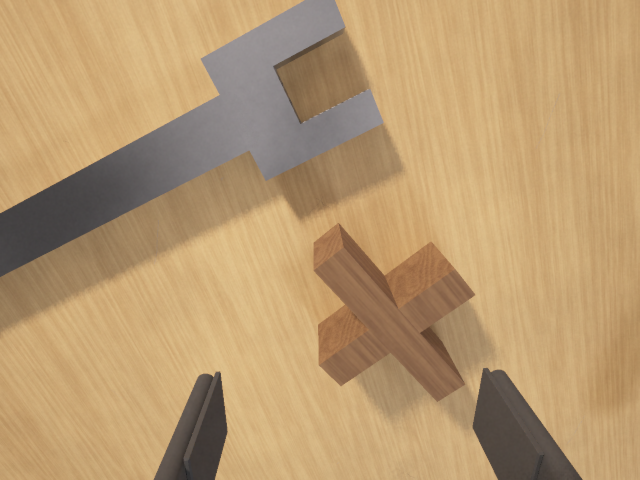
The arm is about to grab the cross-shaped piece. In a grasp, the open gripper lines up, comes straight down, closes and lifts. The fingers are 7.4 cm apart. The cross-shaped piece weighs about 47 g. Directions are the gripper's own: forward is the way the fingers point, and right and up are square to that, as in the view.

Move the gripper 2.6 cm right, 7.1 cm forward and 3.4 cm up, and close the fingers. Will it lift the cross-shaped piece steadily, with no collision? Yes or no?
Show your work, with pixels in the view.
Open fingertips: (313, 218) and (479, 217)
Their height above the table: 1.4 cm
Way in: clear.
The fingers overlap it by 1.9 cm from their tips.
They only catch its edge, so the first finger pushes it aside.
Answer: No
